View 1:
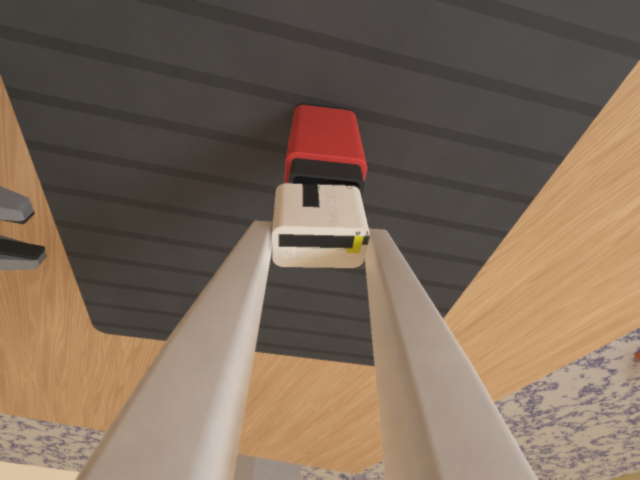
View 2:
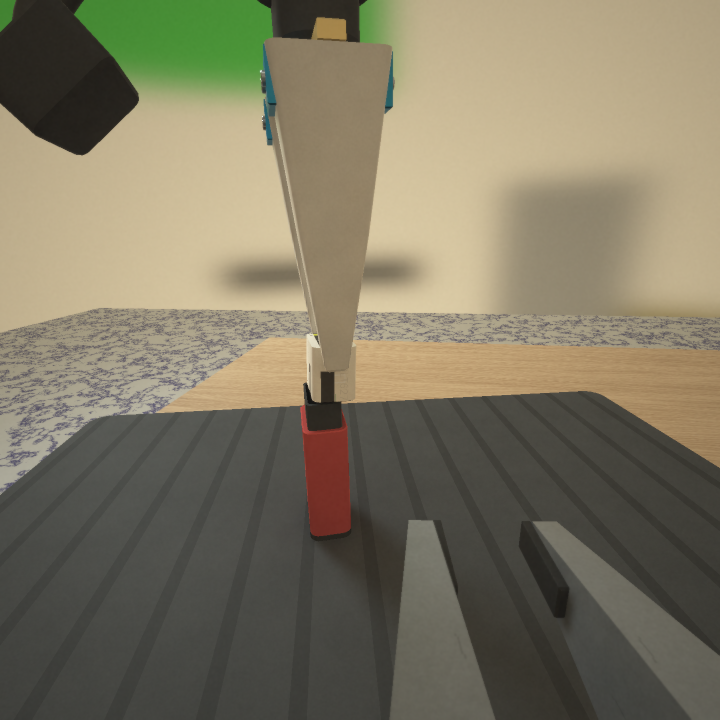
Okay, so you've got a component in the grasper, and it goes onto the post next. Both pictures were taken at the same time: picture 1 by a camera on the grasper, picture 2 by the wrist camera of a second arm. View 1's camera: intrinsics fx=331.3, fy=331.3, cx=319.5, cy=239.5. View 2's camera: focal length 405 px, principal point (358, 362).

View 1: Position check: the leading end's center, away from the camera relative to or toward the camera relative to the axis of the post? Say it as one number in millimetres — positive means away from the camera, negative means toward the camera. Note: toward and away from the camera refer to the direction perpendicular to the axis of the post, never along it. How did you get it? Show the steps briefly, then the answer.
View 1: leading end at (317, 204), post at (325, 194)
View 2: leading end at (329, 390), post at (321, 392)
Let g be the gap along the axis, d the offset away from view 1's camera, and s the offset to the right in view 1
s ≈ -3.4 mm
In view 1 it looks 4.4 mm out along the axis: 0.53 g + 0.84 d + 0.02 s = 4.4
In view 2 it looks 0.7 mm out along the axis: 0.92 g + 0.07 d + 0.38 s = 0.7
Solving: g = 1.8 mm, d = 4.2 mm
=> 4.2
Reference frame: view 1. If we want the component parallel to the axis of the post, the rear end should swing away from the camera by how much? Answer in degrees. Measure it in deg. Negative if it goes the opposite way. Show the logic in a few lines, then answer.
If it were straight, the component would be seen about 34° from end-on
It's seen about 38° from end-on
Its rear end leans 38 - 34 = 4° away from the camera, so its leading end points toward the camera
=> -4
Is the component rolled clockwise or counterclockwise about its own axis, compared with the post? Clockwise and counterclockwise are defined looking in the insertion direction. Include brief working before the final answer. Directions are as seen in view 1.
Across its leading end, its midline runs from (275, 203) to (357, 206)
Matched to the post, that would run from (275, 202) to (357, 207)
So it's rolled about 2° counterclockwise
=> counterclockwise
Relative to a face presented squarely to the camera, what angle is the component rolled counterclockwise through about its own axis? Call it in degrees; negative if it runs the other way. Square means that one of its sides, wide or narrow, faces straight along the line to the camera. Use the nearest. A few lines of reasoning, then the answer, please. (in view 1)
Across its leading end, its midline runs from (275, 203) to (357, 206)
Square to the camera, that would run from (276, 207) to (358, 202)
So it's rolled about 7° clockwise
=> -7
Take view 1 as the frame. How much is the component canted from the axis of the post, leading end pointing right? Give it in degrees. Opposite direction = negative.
-3
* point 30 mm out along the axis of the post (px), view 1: (325, 238)
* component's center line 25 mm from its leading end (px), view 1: (319, 244)
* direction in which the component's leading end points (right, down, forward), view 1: [-0.05, -0.69, 0.72]
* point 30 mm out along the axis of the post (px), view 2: (318, 338)
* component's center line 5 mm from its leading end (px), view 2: (329, 381)
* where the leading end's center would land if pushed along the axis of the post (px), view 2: (330, 393)
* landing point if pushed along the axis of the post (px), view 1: (317, 202)
